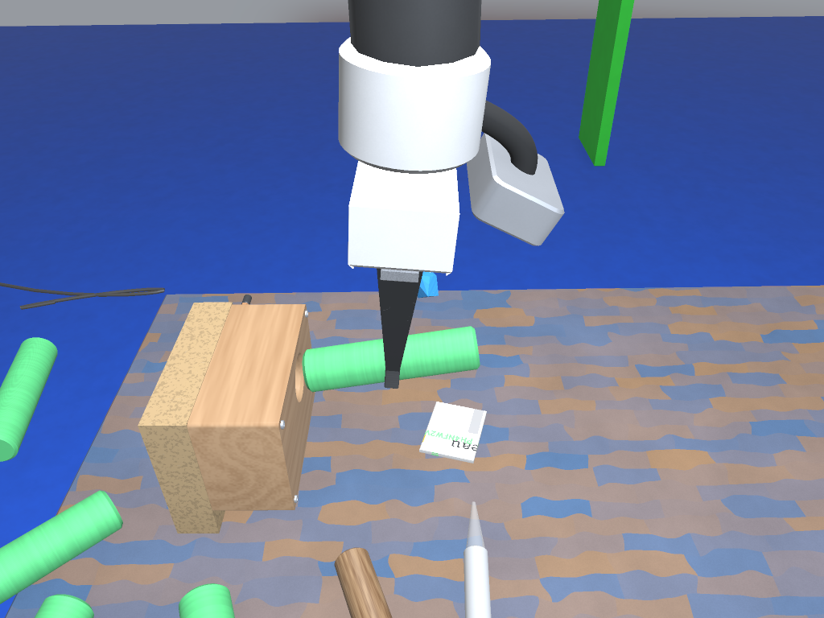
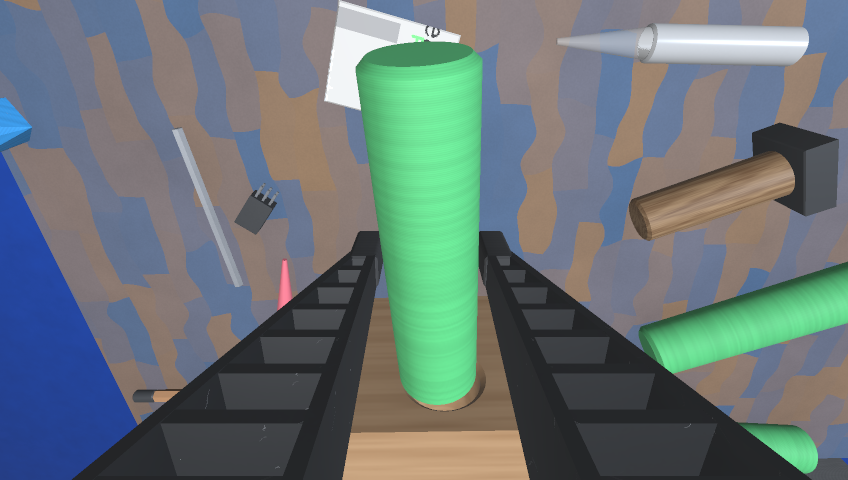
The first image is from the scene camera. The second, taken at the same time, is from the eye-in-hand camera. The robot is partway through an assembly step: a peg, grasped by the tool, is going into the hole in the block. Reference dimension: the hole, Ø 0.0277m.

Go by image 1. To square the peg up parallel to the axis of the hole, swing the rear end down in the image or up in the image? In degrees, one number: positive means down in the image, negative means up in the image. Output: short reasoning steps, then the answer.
Tip at (307, 371)
50 mm back along its center line: (384, 360)
If it were straight, that would be at (385, 370)
The difference has a component of 10.3 px up in the image
At about 1.58 px/mm, that's 10.3 / 1.58 = 6.5 mm
Its rear end leans asin(6.5 / 50) = 7° that way, so its tip points down in the image
So: 7
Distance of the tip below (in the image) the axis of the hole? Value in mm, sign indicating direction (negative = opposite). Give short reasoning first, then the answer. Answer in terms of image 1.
Tip at (307, 371), hole at (299, 377)
Gap along the axis ≈ 4.9 mm
Pushed straight in, it lands at (299, 371)
Its miss has a component of 6.3 px up in the image
Scale that way ≈ 1.57 px/mm
Offset = 6.3 / 1.57 = 4.0 mm
So: -4.0
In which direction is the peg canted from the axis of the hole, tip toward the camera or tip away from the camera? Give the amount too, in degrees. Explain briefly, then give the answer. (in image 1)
If it were straight, the peg would be seen about 81° from end-on
It's seen about 77° from end-on
Its rear end leans 81 - 77 = 4° toward the camera, so its tip points away from the camera
So: 4° away
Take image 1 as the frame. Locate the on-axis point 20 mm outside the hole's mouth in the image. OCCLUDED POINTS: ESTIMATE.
(330, 377)
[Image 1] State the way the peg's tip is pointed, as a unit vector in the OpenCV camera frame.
[-0.99, 0.14, 0.06]
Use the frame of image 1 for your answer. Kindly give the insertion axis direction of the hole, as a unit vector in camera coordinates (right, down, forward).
[-1.00, 0.01, 0.01]
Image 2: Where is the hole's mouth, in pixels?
(443, 377)
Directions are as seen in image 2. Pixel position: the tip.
(437, 374)
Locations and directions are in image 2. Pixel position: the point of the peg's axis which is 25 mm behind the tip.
(435, 326)
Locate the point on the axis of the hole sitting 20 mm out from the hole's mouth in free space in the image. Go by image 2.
(443, 335)
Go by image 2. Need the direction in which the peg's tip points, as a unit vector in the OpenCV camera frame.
[0.06, 0.81, 0.58]
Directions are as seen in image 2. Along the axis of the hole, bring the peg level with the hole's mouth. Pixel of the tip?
(438, 384)
